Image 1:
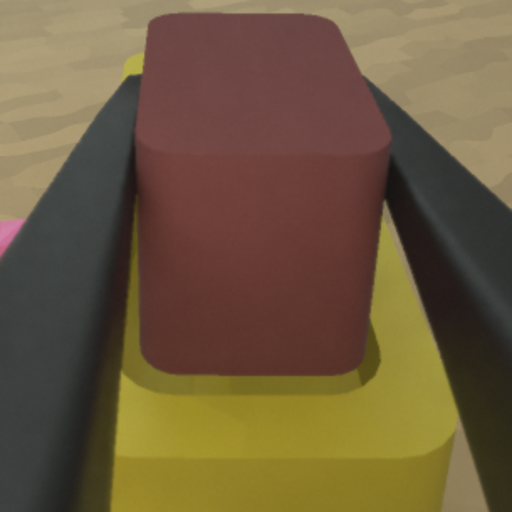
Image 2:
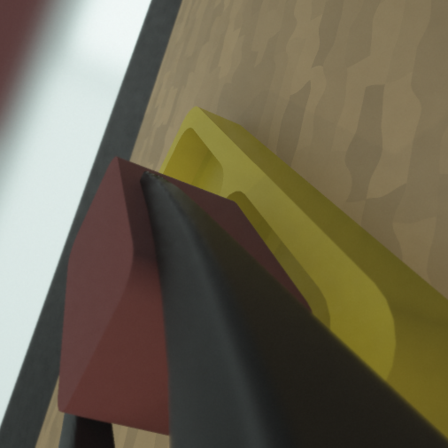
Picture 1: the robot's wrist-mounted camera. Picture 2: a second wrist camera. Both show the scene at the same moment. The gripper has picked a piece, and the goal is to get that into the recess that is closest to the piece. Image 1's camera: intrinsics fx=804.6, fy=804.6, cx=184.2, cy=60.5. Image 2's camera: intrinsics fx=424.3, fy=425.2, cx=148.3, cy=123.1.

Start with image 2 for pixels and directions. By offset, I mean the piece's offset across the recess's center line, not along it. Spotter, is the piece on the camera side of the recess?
Yes
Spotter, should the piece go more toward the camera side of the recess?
No
